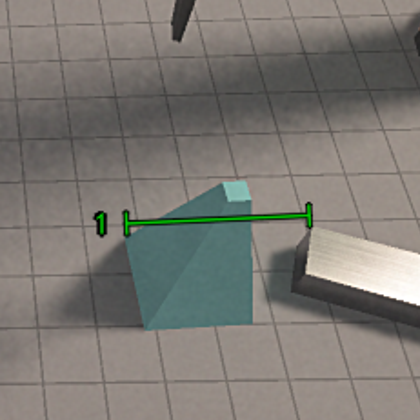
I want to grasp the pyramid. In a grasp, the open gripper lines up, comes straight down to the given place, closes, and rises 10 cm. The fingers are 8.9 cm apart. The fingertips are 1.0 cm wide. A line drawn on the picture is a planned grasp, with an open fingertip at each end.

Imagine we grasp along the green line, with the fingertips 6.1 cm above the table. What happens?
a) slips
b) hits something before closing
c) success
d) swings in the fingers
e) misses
c
